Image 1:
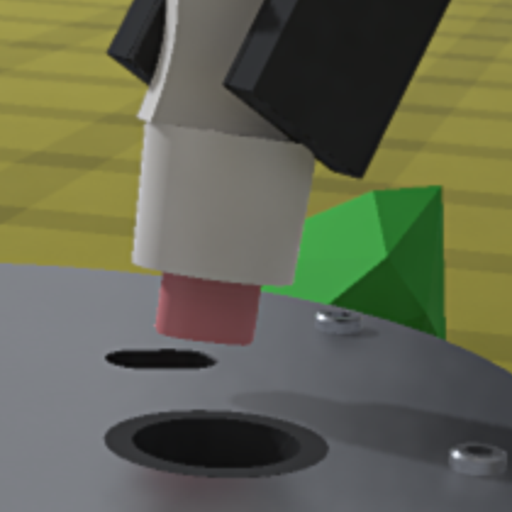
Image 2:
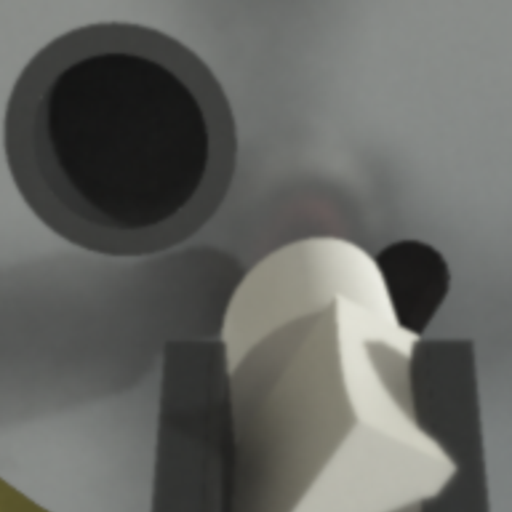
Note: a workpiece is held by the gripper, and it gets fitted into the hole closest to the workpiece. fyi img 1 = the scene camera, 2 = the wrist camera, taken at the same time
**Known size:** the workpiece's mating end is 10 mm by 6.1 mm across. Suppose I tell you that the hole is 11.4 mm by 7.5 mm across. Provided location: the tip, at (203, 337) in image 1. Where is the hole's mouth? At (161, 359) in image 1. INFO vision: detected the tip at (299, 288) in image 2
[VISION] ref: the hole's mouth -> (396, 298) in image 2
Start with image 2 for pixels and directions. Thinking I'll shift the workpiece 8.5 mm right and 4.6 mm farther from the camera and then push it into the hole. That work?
No. Swing the workpiece's rear end 8° closer to the camera, pivoting on its tip. Then make that move, and push it straight in.
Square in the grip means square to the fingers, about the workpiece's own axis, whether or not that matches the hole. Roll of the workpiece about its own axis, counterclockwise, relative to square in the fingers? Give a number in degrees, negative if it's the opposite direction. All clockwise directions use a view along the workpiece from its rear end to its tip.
-31
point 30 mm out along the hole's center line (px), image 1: (174, 70)
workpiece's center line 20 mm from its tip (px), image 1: (232, 138)
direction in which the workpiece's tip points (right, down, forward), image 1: [-0.15, 0.98, 0.16]
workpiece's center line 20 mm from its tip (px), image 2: (313, 403)
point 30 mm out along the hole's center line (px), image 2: (438, 427)
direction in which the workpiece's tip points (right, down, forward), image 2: [-0.06, -0.54, 0.84]
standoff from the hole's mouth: 4.8 mm
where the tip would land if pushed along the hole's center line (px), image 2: (298, 272)
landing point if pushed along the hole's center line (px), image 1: (201, 383)
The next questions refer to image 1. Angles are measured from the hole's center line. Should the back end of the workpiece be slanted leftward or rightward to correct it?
It should be slanted leftward.
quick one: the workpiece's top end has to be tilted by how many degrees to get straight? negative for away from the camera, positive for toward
+7°
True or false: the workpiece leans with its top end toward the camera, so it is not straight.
False
